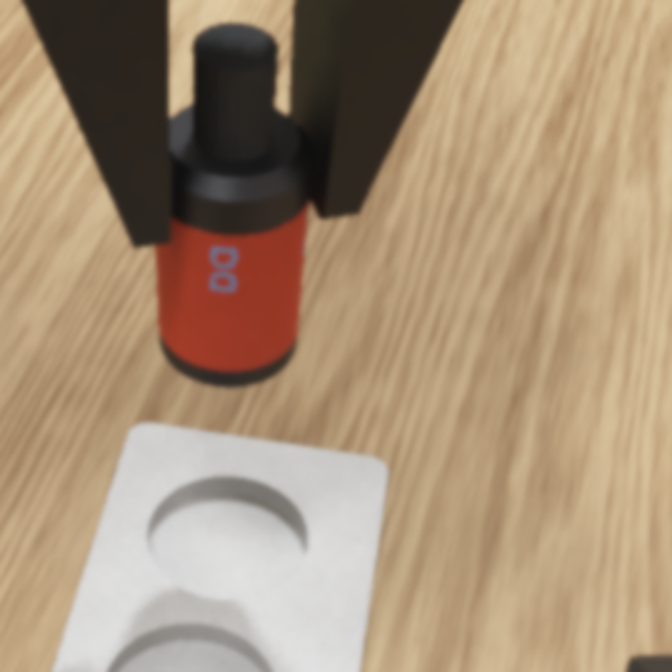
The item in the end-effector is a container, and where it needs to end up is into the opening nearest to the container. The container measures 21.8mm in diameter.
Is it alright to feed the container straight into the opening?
Yes. It's lined up and straight, so push it straight in.
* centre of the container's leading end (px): (227, 348)
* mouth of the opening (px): (227, 535)
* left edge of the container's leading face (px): (171, 345)
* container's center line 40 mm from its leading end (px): (233, 111)
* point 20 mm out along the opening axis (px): (230, 462)
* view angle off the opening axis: 41 deg
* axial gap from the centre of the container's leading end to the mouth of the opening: 49.0 mm
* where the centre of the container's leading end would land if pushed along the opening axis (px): (222, 548)
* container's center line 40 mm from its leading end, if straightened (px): (234, 105)
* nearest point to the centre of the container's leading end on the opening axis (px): (234, 334)
